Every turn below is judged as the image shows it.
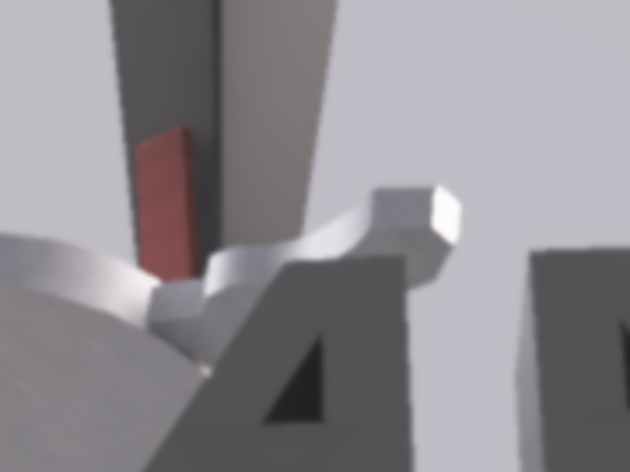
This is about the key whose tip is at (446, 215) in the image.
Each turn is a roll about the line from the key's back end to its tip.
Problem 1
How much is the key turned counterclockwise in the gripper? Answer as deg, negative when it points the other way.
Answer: -16
